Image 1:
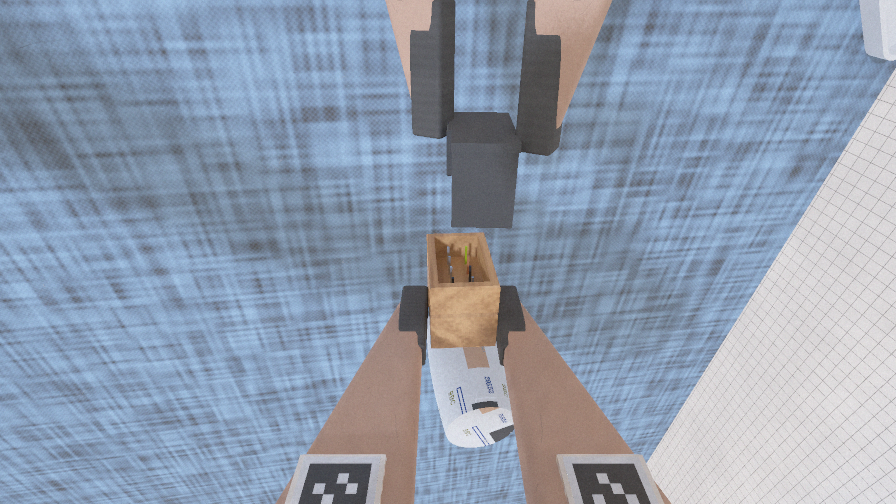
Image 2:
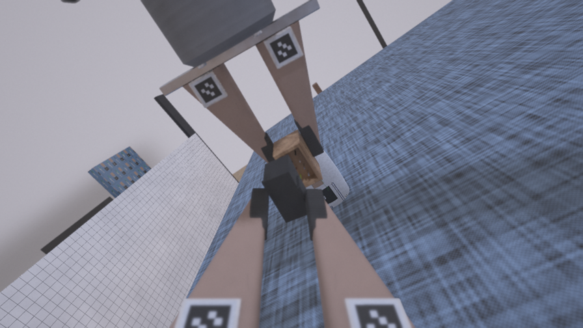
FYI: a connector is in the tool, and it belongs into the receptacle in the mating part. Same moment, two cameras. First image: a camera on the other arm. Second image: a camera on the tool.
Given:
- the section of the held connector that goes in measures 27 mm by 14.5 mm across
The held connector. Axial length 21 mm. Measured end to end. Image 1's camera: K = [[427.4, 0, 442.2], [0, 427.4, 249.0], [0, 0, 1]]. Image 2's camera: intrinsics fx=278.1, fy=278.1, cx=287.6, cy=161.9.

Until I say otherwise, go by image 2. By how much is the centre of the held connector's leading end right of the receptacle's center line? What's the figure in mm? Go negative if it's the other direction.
-8
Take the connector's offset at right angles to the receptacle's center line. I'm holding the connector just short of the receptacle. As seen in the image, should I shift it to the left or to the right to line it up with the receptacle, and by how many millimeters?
To the right, 8 mm
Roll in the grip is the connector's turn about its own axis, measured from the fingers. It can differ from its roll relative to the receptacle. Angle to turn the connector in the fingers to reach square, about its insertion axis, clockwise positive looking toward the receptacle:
+27.0°
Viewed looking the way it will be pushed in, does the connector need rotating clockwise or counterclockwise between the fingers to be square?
clockwise
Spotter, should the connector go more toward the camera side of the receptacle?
No
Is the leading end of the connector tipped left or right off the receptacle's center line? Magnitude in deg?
0.0°
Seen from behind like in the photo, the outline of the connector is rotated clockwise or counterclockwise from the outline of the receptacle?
clockwise
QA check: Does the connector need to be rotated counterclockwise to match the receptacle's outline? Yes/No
Yes
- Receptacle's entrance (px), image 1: (459, 257)
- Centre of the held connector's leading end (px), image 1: (479, 204)
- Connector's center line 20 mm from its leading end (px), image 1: (482, 129)
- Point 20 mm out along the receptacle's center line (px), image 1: (461, 198)
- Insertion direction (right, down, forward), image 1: [0.00, 0.86, 0.51]
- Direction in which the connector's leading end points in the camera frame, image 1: [0.00, 0.86, 0.51]
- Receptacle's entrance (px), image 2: (298, 168)
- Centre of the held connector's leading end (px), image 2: (286, 177)
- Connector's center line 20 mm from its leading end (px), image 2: (287, 197)
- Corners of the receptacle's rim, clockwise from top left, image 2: (278, 158), (298, 147), (318, 178), (298, 188)
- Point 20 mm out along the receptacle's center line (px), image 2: (300, 184)
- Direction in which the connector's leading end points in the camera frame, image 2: [-0.02, -0.47, 0.88]
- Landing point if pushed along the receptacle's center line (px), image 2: (286, 159)
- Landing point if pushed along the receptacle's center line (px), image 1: (475, 274)
